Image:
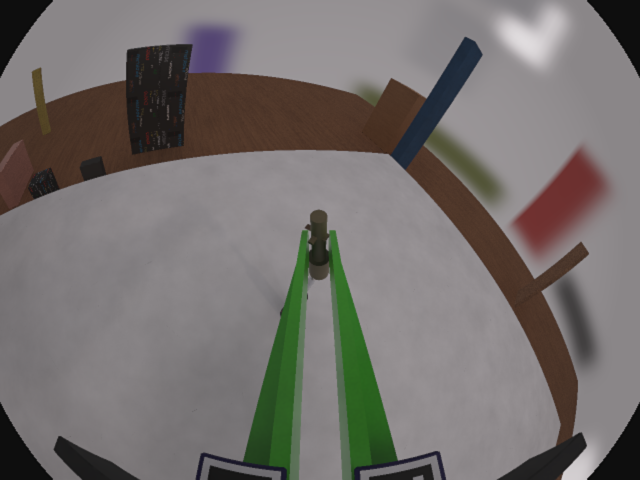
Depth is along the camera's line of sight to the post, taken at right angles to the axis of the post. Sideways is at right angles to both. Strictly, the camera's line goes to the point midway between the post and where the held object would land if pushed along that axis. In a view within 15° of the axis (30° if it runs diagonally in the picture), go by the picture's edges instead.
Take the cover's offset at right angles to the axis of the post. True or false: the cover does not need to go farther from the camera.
False
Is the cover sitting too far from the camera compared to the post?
No
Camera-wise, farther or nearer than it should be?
Nearer
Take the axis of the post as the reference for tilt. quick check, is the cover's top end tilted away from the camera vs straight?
no
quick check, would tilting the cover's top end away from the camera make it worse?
no
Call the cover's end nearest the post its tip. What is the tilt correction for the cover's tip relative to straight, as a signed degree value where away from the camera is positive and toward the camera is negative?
-15°
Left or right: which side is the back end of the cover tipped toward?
Left
